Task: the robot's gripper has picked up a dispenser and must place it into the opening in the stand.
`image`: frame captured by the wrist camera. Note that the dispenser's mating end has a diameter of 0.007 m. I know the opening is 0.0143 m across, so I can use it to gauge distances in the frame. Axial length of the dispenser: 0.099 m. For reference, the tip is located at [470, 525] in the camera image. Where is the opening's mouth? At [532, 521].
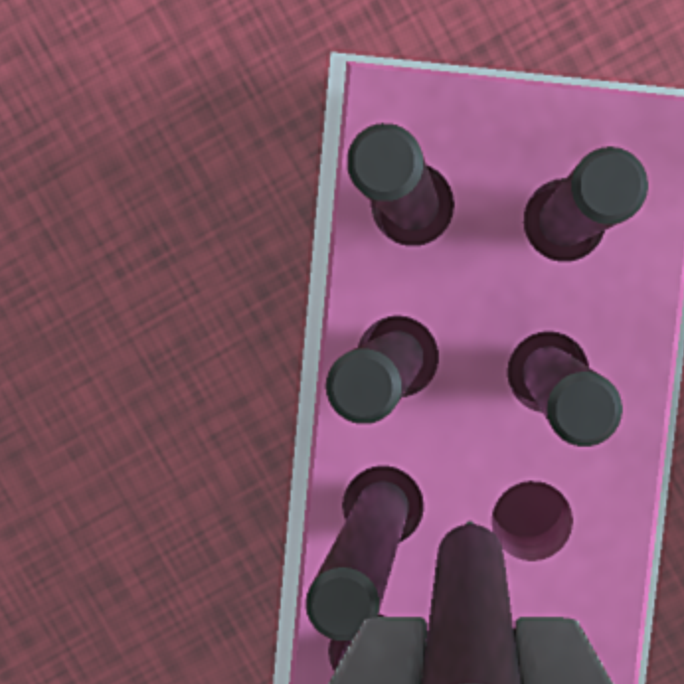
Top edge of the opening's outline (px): [532, 480]
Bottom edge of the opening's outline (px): [532, 561]
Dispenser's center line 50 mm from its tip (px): [470, 600]
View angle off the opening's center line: 10 degrees
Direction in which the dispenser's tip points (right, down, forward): [0.00, -0.10, 1.00]
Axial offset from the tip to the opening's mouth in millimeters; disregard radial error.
Can't tell exactly from nearly end-on: probably 27 to 51 mm. A side view would settle it.
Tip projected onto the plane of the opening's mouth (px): [470, 494]
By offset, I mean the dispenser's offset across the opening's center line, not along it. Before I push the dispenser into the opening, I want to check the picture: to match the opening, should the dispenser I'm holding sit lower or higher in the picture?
lower
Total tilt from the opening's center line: 0 degrees
